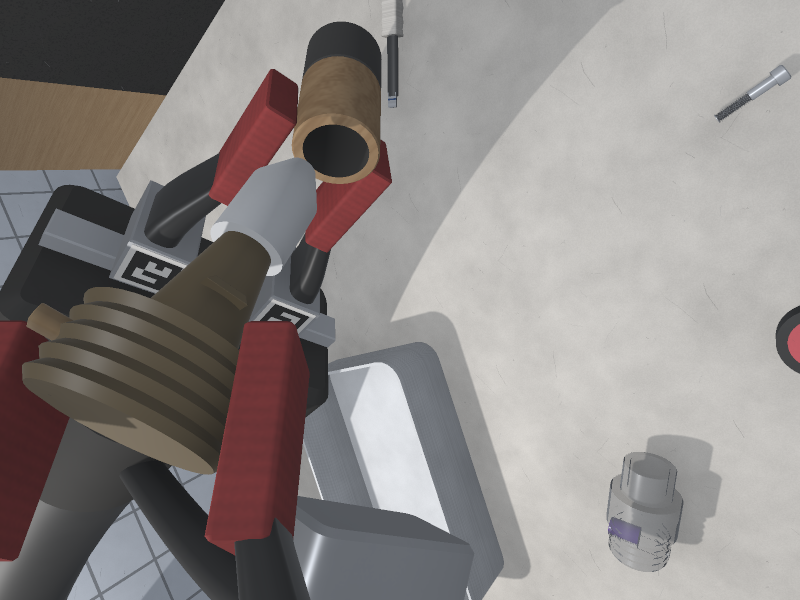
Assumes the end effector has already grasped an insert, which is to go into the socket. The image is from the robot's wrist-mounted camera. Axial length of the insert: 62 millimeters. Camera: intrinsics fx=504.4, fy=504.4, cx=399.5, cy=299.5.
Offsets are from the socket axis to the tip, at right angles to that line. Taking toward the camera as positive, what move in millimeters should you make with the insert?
-1.5 mm

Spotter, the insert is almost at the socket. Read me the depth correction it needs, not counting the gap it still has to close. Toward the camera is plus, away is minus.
-1.5 mm

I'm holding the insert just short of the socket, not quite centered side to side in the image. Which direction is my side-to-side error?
Leftward.

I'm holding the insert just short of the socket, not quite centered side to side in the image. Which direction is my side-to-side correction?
Rightward.

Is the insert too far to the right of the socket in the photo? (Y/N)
N

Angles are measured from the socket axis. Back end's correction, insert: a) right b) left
a

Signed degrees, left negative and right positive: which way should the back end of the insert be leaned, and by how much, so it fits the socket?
+19.7°

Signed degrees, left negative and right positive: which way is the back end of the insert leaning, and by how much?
-19.7°
